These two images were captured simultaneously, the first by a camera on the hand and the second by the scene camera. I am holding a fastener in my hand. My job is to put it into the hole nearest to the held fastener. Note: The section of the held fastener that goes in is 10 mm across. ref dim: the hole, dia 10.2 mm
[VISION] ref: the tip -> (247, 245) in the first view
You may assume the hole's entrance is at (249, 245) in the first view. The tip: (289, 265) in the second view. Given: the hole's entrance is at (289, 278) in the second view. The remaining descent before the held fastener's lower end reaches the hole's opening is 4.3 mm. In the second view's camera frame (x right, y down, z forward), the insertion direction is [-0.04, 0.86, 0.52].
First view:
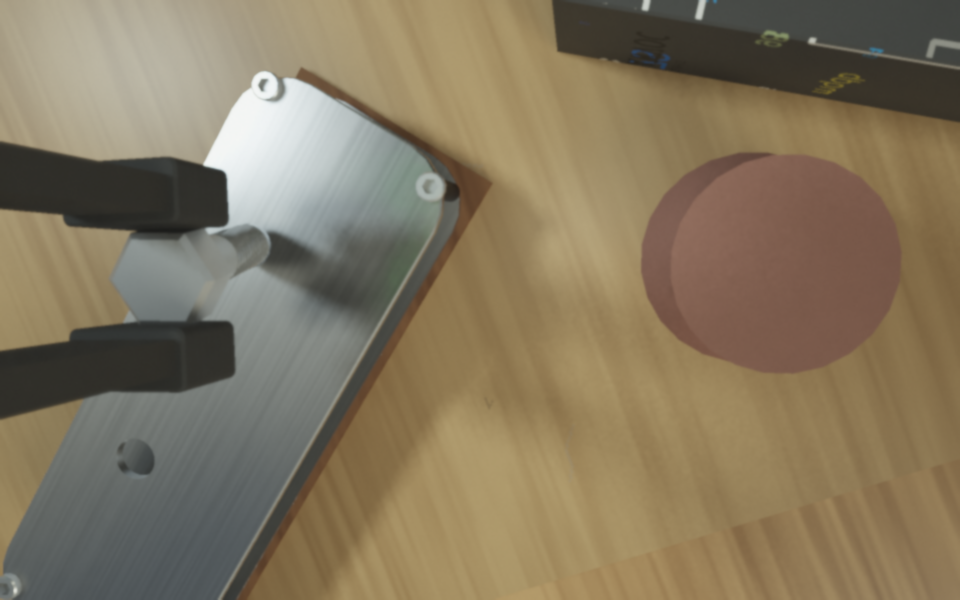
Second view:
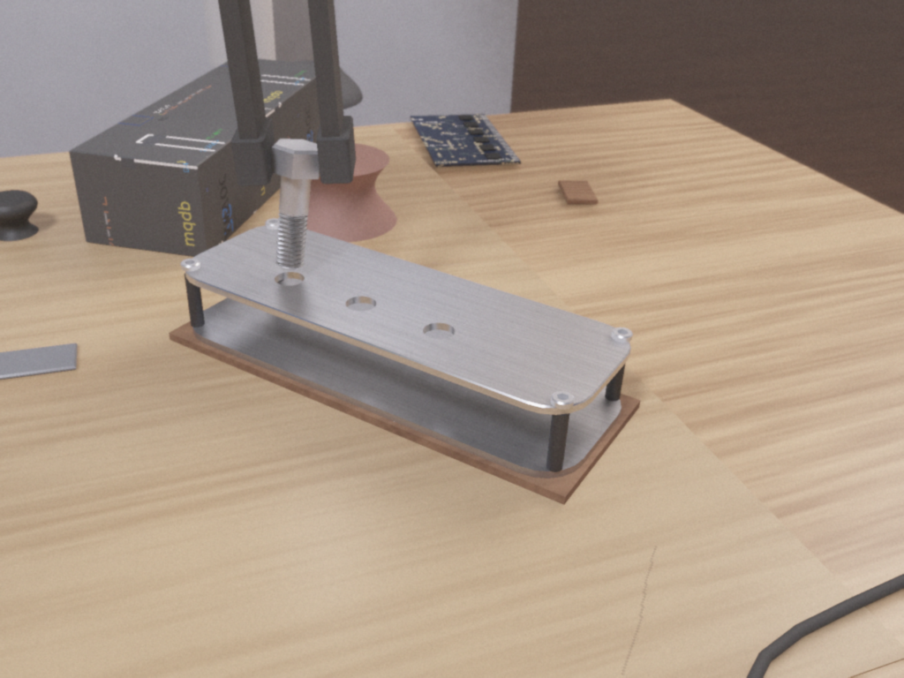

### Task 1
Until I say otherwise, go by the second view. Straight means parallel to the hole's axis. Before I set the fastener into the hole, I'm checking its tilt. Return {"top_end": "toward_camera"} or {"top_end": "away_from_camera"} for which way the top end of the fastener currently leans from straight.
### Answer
{"top_end": "away_from_camera"}

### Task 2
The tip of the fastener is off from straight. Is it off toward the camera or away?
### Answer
toward

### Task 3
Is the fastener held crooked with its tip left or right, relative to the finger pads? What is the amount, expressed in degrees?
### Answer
left, 10°

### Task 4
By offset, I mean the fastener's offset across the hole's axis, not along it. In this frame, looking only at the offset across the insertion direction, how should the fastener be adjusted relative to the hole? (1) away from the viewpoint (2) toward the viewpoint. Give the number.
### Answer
2

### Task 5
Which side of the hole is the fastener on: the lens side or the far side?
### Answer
the far side

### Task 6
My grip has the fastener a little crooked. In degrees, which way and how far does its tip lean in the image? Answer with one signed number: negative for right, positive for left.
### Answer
8°

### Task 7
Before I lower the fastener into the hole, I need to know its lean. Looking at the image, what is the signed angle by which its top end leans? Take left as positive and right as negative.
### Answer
-8°
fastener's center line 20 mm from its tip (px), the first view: (211, 259)
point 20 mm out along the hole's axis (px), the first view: (203, 248)
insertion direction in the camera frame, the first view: [0.14, -0.10, 0.99]
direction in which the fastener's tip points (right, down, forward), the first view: [0.03, -0.22, 0.98]
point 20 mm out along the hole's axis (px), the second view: (286, 225)
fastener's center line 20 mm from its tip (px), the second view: (293, 209)
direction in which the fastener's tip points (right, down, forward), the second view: [-0.15, 0.90, 0.41]
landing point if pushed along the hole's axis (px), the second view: (289, 276)
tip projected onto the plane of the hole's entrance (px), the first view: (256, 244)
